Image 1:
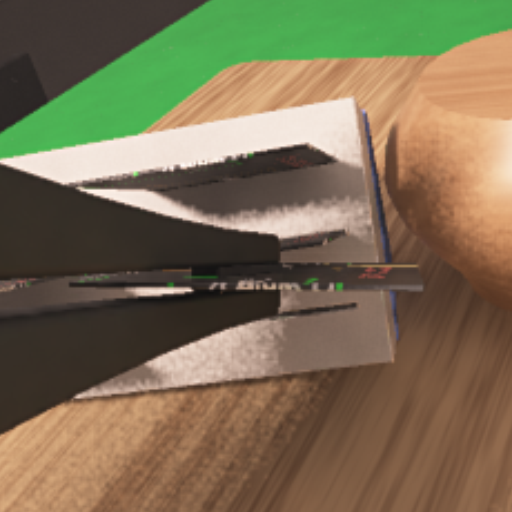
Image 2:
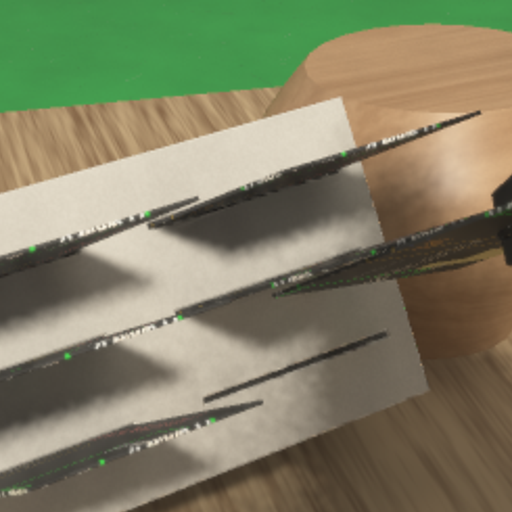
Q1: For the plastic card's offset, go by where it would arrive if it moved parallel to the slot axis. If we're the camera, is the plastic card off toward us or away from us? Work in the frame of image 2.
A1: away from us
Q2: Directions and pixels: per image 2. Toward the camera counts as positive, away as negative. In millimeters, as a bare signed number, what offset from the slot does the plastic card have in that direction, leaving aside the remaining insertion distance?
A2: -16.9
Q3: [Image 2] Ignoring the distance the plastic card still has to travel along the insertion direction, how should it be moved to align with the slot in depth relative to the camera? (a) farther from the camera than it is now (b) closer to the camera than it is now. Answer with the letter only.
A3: b
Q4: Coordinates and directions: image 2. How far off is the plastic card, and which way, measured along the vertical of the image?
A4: 15.0 mm toward the top
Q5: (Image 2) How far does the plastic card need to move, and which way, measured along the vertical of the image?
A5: 15.0 mm toward the bottom
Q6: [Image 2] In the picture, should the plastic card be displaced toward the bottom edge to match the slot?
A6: Yes
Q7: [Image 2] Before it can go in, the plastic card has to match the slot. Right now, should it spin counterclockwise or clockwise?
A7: counterclockwise
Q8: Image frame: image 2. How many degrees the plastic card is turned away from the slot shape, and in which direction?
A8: 8.4° clockwise
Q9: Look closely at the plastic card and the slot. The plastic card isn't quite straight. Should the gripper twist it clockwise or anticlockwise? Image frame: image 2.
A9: anticlockwise
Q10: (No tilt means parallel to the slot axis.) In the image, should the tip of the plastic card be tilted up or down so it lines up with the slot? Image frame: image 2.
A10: up
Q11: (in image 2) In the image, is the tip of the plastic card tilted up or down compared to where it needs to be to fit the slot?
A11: down
